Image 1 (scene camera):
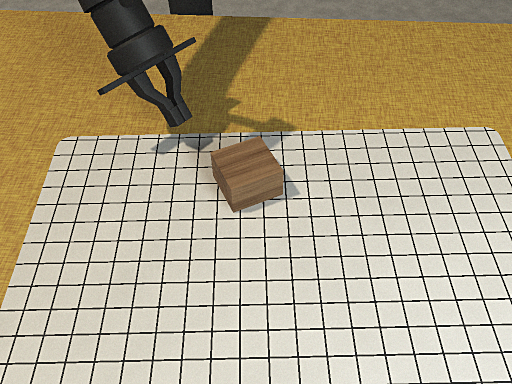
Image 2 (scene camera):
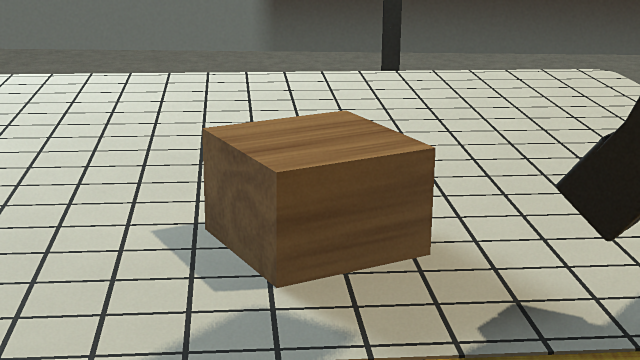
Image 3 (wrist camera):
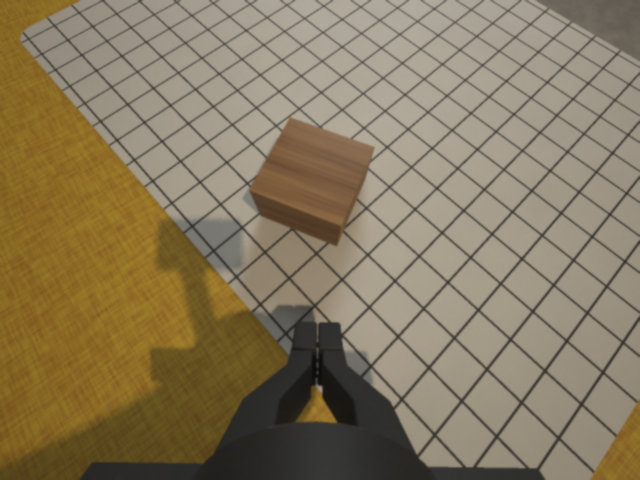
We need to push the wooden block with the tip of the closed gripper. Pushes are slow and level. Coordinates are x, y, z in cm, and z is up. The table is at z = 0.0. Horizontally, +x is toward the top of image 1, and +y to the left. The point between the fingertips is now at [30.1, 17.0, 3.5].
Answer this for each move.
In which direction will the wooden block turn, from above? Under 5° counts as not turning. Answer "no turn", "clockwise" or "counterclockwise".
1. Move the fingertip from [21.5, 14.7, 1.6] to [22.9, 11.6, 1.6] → no turn
